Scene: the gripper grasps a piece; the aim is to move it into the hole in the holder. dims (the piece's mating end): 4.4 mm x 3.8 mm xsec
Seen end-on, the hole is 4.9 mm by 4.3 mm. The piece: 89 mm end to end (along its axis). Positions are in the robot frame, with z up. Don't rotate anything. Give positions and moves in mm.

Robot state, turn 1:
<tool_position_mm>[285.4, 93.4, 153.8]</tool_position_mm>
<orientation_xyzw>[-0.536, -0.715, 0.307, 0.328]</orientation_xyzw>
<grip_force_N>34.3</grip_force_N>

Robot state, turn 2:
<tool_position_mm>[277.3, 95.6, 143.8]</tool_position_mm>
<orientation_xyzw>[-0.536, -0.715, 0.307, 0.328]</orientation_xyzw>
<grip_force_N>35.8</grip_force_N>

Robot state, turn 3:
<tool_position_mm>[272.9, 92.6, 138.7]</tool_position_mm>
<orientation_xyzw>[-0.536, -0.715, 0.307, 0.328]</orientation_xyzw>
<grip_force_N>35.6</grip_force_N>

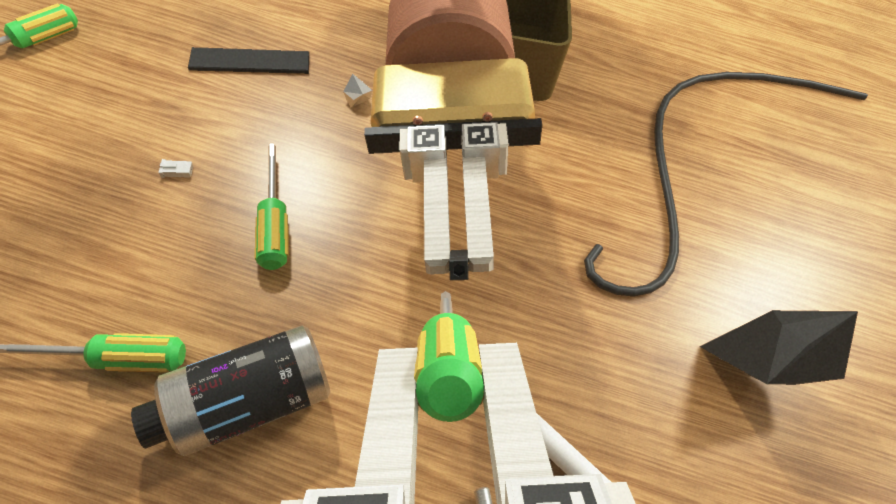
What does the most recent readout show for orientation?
[-0.536, -0.715, 0.307, 0.328]
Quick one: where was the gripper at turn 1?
[285.4, 93.4, 153.8]
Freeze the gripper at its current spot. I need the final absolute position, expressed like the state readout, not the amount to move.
[272.9, 92.6, 138.7]
